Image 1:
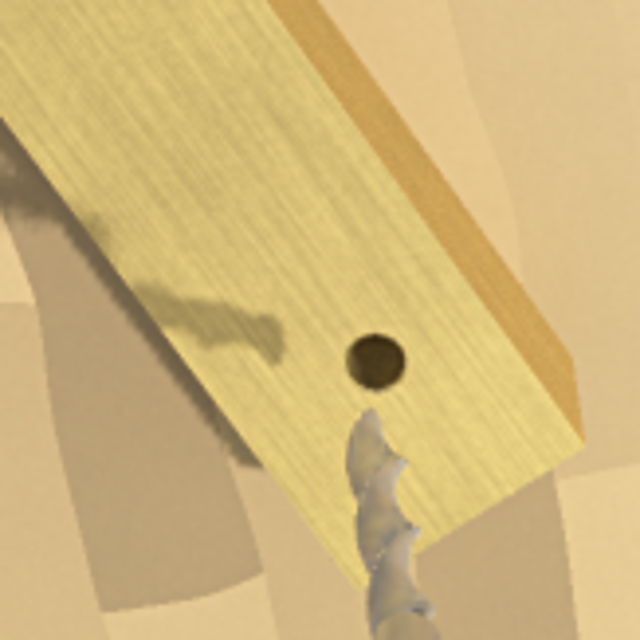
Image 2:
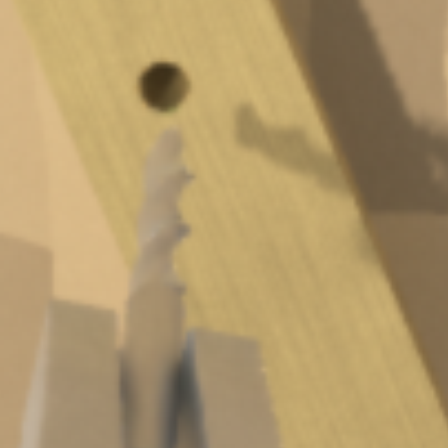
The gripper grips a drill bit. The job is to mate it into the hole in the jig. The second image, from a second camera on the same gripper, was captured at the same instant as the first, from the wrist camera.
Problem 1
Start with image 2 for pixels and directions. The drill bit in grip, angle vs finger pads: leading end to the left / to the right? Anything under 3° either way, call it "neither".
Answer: right
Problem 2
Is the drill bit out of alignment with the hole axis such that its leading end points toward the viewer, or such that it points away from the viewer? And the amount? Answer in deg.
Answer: away, 3°
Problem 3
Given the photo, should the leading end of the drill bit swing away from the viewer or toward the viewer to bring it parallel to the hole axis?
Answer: toward
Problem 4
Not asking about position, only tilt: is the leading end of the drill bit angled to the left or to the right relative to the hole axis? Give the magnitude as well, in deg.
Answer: right, 5°
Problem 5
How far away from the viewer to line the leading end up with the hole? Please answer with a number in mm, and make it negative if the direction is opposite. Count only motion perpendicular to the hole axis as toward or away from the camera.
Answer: 0
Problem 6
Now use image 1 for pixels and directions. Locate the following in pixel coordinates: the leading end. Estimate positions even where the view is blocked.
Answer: x=370, y=434
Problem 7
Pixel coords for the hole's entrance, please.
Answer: x=375, y=363
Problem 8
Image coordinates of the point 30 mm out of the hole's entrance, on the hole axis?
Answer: x=365, y=506
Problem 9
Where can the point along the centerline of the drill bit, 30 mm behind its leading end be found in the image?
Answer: x=400, y=608
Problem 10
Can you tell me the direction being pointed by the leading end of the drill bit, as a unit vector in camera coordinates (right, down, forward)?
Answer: [-0.10, -0.25, 0.96]
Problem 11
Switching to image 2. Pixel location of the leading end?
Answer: x=171, y=150
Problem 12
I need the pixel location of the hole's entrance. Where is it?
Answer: x=163, y=88
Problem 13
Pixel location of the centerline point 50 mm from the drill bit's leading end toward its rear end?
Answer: x=147, y=399
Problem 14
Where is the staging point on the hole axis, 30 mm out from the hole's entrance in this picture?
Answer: x=179, y=215
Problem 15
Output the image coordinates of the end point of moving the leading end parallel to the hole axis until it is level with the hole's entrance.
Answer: x=163, y=87
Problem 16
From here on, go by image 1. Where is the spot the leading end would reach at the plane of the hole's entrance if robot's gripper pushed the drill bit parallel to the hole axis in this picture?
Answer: x=375, y=364
